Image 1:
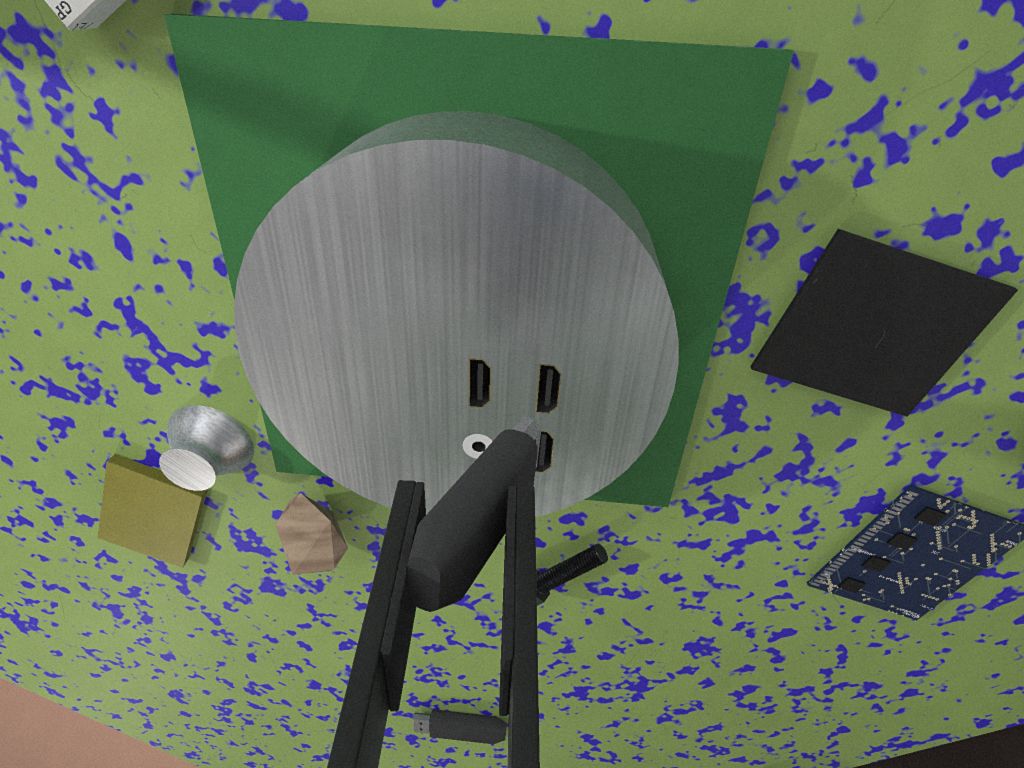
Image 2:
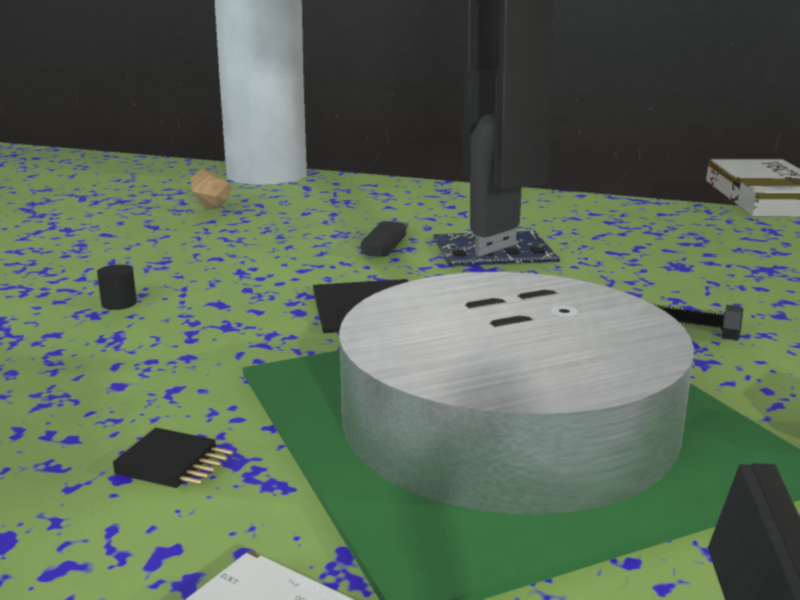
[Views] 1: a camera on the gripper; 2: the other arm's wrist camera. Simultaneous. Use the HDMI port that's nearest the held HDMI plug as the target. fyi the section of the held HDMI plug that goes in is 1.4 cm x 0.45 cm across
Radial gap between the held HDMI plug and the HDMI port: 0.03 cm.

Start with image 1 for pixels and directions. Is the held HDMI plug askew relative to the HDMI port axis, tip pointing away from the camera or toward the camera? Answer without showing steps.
away
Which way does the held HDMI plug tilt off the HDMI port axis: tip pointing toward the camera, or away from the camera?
away
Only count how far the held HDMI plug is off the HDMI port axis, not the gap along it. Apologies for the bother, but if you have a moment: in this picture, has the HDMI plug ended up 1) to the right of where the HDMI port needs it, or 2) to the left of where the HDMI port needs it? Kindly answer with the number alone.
2
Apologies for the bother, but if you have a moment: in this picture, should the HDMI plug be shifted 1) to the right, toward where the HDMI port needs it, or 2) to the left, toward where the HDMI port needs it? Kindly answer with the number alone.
1
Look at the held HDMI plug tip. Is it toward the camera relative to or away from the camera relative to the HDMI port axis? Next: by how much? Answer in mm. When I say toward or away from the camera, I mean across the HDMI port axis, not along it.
away, 0.9 mm
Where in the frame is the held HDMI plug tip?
x=530, y=445
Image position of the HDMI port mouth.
x=548, y=389
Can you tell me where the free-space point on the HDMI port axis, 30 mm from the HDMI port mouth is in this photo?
x=544, y=469
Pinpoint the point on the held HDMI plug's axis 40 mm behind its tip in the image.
x=450, y=549
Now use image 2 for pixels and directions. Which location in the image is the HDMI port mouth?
x=484, y=302
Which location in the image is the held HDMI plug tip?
x=494, y=247
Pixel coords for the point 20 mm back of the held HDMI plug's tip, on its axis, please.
x=495, y=198
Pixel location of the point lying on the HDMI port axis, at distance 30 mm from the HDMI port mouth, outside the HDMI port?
x=487, y=219
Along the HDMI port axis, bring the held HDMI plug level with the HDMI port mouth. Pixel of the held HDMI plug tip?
x=491, y=305
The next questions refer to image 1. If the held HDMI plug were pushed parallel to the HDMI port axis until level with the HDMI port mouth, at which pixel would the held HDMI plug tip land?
x=534, y=391
